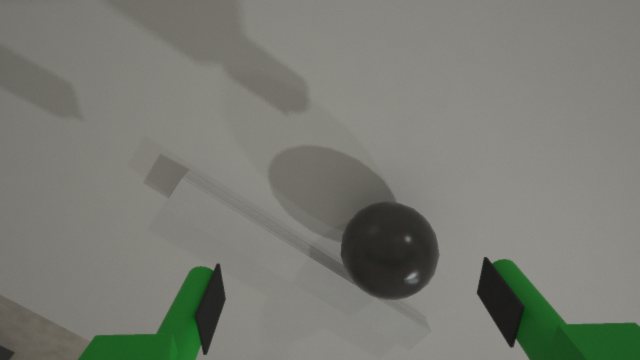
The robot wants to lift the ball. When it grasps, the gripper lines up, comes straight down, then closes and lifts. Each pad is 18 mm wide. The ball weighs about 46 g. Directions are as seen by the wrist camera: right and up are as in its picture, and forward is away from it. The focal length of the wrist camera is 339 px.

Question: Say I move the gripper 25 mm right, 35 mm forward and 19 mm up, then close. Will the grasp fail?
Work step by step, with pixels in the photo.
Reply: Open fingertips: [293, 223] and [497, 218]
Their height above the table: 35 mm
Way in: clear.
The fingers overlap it by 13 mm from their tips.
They meet a corner or a slope.
That's too steep for friction to hold.
Answer: Yes.

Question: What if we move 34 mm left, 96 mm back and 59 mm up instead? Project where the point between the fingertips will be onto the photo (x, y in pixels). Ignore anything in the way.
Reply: [135, 2]

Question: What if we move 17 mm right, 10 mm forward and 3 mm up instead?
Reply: [388, 264]

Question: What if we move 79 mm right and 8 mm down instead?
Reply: [550, 299]

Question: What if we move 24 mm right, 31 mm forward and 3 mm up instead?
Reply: [394, 254]

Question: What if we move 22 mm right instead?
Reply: [407, 278]

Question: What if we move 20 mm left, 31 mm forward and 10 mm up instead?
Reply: [304, 240]

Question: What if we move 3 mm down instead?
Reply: [351, 285]
